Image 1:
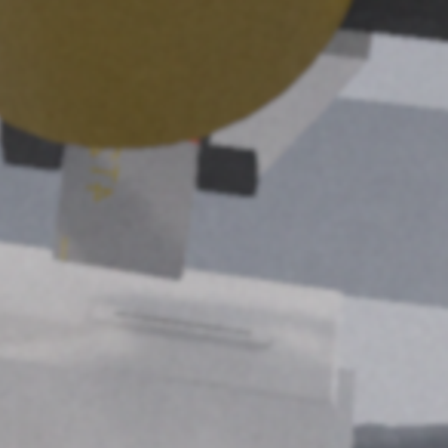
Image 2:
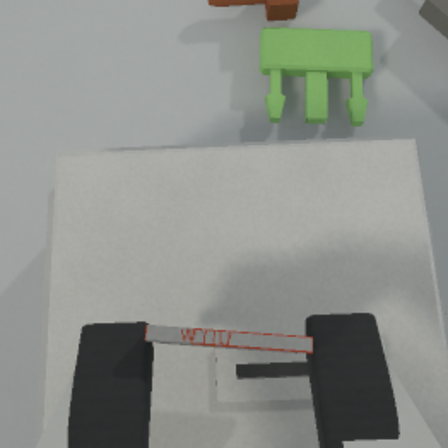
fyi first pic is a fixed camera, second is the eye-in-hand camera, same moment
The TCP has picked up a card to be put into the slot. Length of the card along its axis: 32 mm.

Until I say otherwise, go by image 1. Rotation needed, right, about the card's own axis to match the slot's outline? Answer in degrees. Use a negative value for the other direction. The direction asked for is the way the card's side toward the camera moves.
+6
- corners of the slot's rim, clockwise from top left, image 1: [116, 311], [251, 331], [250, 335], [114, 314]
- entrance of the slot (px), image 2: [301, 369]
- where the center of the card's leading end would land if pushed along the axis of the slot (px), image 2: [228, 342]
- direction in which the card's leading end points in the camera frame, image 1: [-0.09, 0.94, 0.34]
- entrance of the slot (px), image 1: [182, 323]
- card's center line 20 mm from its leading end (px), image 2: [228, 340]

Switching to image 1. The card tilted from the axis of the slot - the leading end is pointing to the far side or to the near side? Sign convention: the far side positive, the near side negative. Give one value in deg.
0

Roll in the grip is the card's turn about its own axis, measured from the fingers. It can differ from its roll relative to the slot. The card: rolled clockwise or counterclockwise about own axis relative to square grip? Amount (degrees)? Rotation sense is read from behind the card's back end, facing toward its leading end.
6° clockwise
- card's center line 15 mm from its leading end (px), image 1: [127, 188]
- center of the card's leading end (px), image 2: [228, 342]
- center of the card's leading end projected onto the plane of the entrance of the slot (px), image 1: [112, 304]

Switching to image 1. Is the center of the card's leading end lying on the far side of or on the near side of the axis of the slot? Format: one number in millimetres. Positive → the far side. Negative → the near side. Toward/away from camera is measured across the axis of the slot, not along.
+5.8

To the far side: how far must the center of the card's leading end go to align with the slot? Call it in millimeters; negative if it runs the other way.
-5.8
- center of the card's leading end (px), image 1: [117, 269]
